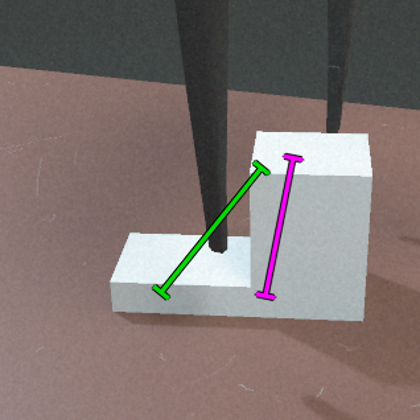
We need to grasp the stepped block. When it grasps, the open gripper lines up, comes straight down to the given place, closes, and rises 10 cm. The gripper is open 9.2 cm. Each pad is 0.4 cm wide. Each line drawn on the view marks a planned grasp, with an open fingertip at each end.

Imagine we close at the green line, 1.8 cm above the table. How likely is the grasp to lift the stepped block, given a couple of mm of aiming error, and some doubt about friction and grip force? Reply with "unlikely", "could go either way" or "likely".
unlikely
